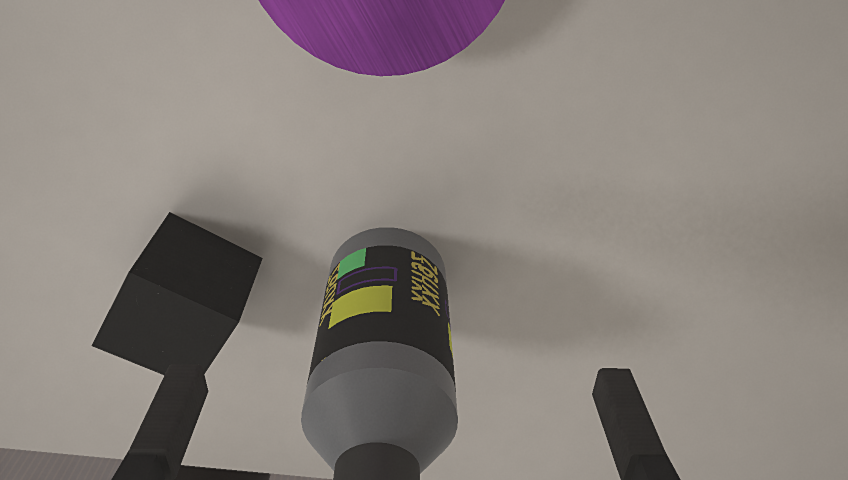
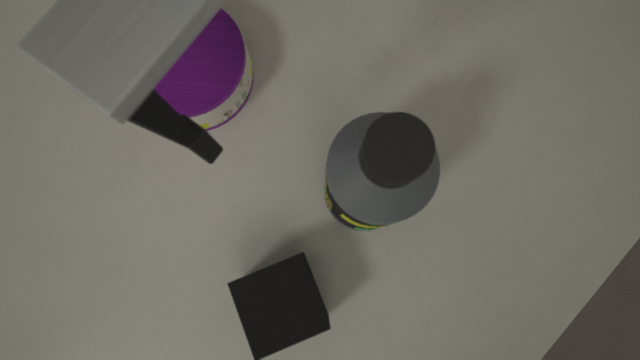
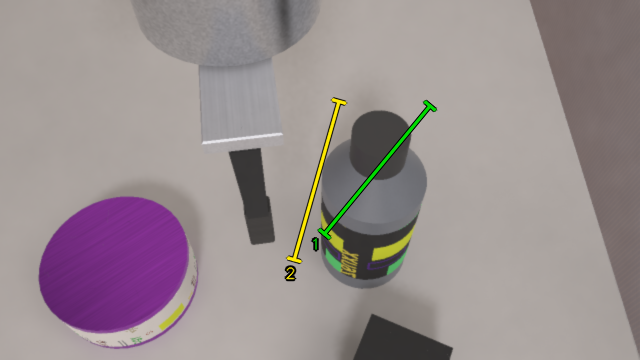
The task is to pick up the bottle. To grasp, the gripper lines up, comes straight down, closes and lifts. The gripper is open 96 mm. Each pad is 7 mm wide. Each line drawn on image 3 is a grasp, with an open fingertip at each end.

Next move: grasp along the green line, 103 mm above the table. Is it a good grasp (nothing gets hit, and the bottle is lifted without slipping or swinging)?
Yes.

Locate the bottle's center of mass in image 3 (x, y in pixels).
[368, 209]
